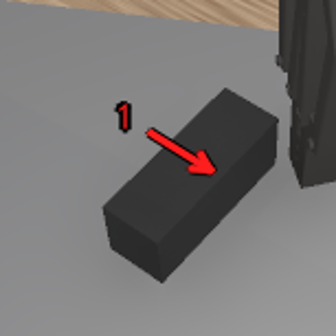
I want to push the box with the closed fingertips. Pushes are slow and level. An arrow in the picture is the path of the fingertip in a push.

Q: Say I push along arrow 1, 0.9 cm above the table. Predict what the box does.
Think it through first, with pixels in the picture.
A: The push goes from (150, 132) to (210, 170).
In the picture, it goes mostly right.
The center of mass is at (194, 183). Projected to the push's height, it's at (194, 191).
The push's line passes above the center of mass.
Pushing right, above the center of mass, turns it clockwise.
Answer: It slides, and turns clockwise by about 30° (seen from above).
